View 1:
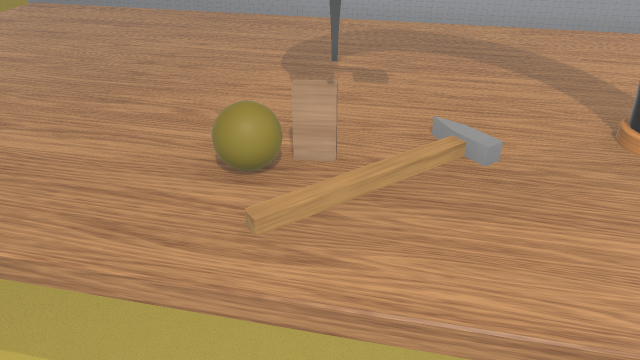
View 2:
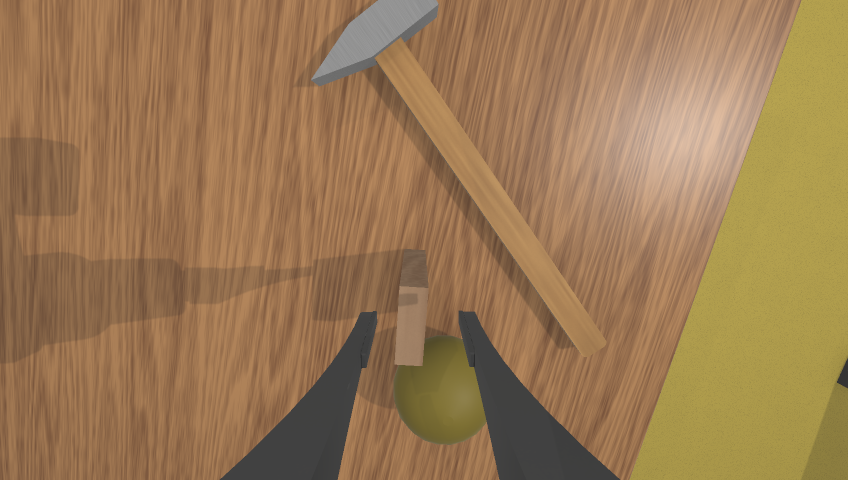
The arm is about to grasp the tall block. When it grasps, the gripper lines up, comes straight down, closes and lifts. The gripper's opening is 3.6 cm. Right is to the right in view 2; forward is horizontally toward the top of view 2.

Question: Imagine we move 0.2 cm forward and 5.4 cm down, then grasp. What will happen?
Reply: It's held firmly, and lifts cleanly.

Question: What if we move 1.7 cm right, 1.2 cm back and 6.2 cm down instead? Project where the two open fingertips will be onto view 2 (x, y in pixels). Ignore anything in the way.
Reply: [415, 293] and [474, 293]

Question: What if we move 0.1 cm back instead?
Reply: [377, 317] and [458, 317]

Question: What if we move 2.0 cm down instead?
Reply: [381, 300] and [454, 300]

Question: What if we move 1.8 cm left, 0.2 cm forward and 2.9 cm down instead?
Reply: [348, 291] and [418, 290]
